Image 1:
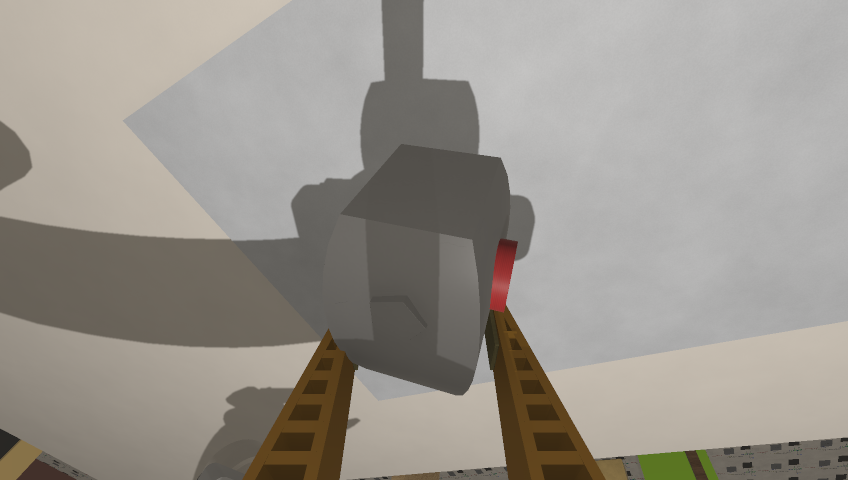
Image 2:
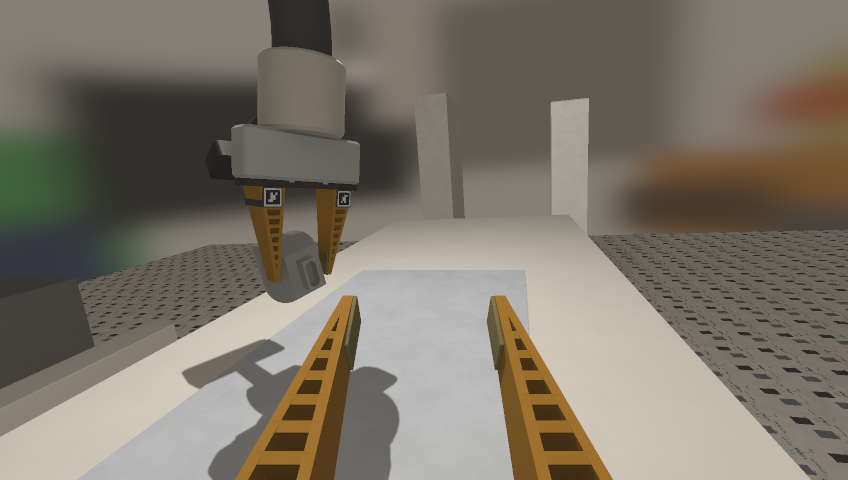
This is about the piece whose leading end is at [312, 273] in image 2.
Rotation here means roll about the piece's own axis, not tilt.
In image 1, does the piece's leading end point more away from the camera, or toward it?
Away

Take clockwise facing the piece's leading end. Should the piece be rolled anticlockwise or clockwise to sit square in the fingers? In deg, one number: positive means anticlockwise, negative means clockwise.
-18

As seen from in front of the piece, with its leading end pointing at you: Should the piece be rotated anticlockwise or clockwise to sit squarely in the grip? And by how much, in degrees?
18 degrees clockwise

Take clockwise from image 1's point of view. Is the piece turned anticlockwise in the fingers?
No

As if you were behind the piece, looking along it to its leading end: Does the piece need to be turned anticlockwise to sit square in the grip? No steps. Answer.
Yes
